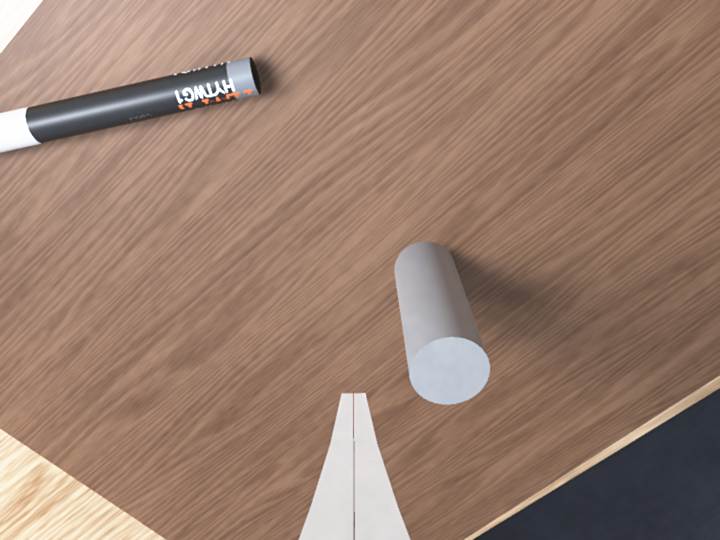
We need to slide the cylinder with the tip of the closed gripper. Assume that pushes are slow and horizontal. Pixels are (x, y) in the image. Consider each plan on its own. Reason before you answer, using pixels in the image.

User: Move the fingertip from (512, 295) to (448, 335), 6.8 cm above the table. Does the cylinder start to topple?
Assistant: Center of mass: (435, 312)
The push is 6.8 cm up, and the edge of the base is 1.5 cm past the center of mass.
Tipping takes table friction over about 0.2, and most tables have more.
Answer: Yes.

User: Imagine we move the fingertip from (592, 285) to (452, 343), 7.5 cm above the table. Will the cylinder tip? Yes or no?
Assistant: Center of mass: (435, 312)
The push is 7.5 cm up, and the edge of the base is 1.5 cm past the center of mass.
Tipping takes table friction over about 0.2, and most tables have more.
Answer: Yes
